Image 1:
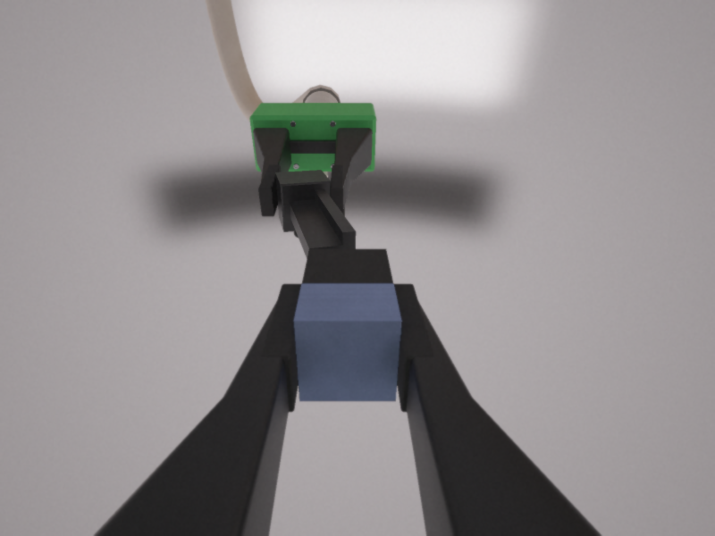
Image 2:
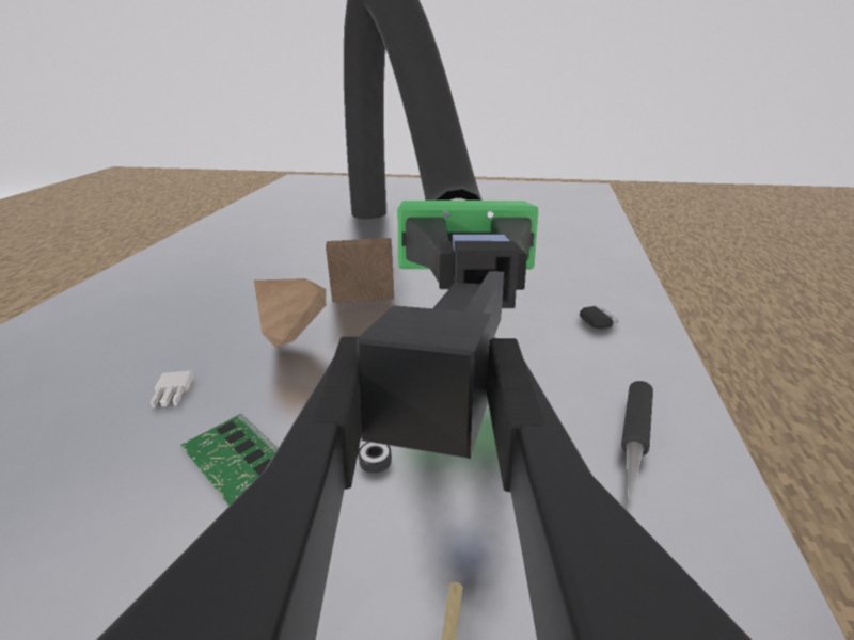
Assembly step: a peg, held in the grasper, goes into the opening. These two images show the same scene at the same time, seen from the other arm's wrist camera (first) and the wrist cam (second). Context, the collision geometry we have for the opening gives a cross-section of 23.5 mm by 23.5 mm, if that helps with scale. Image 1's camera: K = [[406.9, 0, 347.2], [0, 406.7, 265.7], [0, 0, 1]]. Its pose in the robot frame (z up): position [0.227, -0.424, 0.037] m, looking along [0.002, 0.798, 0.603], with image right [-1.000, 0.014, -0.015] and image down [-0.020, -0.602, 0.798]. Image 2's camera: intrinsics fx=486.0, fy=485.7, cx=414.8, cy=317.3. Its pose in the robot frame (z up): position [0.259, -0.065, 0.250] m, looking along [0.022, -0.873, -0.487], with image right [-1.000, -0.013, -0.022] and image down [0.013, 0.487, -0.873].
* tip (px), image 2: (477, 294)
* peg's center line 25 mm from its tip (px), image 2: (468, 310)
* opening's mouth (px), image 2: (486, 280)
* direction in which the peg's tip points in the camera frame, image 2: [0.28, -0.31, 0.91]
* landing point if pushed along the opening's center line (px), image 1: (330, 281)
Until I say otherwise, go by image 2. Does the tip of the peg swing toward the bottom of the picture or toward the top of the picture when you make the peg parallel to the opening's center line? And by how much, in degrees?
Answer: 1 degree down
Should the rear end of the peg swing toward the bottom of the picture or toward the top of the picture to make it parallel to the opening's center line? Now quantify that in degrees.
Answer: 1 degree up
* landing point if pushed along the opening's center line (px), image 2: (473, 280)
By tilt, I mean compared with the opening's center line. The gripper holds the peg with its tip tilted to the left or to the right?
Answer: The tip is tilted to the right.
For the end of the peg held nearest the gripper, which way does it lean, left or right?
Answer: left
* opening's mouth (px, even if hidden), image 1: (347, 282)
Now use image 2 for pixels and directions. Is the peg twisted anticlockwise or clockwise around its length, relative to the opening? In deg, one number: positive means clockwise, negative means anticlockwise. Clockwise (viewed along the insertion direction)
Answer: 0
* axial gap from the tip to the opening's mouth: 26.5 mm
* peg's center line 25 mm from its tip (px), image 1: (322, 235)
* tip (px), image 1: (332, 255)
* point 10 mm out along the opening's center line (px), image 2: (489, 284)
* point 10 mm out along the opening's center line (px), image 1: (347, 271)
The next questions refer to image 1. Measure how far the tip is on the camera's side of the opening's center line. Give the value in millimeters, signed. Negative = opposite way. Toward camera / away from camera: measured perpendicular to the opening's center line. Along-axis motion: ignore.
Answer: 0.1
